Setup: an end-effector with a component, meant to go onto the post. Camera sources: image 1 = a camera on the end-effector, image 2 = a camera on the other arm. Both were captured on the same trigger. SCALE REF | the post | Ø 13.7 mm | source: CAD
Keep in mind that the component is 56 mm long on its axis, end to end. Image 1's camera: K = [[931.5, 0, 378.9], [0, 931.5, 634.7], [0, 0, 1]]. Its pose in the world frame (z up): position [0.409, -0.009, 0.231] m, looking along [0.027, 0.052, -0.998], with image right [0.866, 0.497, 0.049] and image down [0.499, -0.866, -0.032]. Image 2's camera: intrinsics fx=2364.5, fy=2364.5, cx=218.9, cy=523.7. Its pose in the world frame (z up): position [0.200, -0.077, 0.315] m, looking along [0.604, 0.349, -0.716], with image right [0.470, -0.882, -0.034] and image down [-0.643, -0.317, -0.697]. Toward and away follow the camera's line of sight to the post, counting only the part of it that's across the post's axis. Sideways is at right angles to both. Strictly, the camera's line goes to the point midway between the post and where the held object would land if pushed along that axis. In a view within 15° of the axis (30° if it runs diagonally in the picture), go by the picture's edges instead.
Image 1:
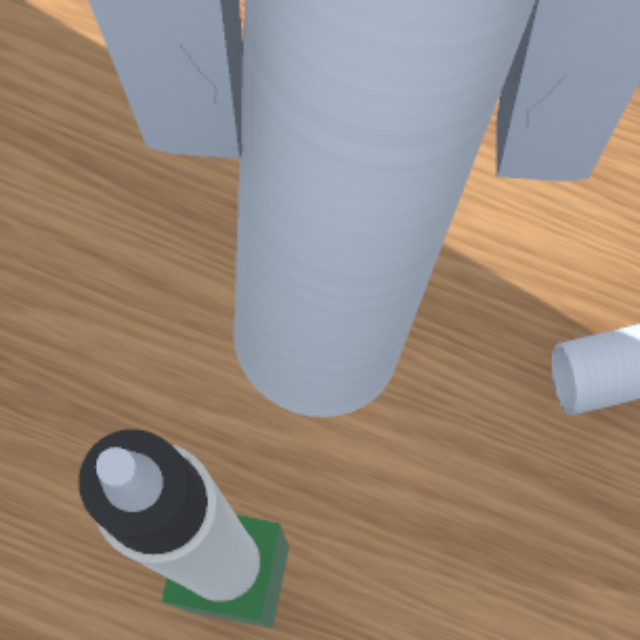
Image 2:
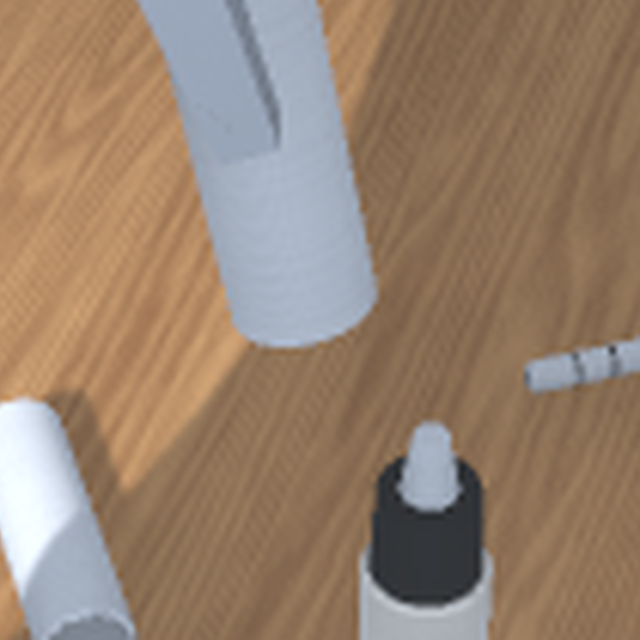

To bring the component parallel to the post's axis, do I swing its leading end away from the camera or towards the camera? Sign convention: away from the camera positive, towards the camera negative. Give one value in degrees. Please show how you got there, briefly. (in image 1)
Leading end at (317, 341)
30 mm back along its center line: (358, 136)
If it were straight, that would be at (309, 199)
The difference has a component of 44.0 px away from the camera
At about 13.5 px/mm, that's 44.0 / 13.5 = 3.3 mm
Its tail end leans asin(3.3 / 30) = 6° that way, so its leading end points towards the camera
=> 6

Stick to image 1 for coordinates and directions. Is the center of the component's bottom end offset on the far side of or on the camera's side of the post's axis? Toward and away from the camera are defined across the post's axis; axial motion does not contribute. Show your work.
Image 1: leading end at (317, 341), post at (115, 466)
Image 2: leading end at (304, 304), post at (431, 435)
Let g be the gap along the axis, d the offset away from image 1's camera, and s the offset to the right in image 1
s ≈ 24.8 mm
In image 1 it looks -6.1 mm out along the axis: 0.3 g + 0.88 d - 0.38 s = -6.1
In image 2 it looks 14.8 mm out along the axis: 0.72 g - 0.36 d + 0.59 s = 14.8
Solving: g = 1.8 mm, d = 3.2 mm
=> Far side

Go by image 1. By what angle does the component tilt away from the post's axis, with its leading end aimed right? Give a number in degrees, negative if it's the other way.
-10
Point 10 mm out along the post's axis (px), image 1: (91, 444)
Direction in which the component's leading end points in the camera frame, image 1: [-0.17, 0.20, 0.96]
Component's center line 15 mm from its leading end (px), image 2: (279, 197)
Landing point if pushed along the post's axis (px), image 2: (304, 316)
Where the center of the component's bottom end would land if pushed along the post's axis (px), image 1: (317, 347)
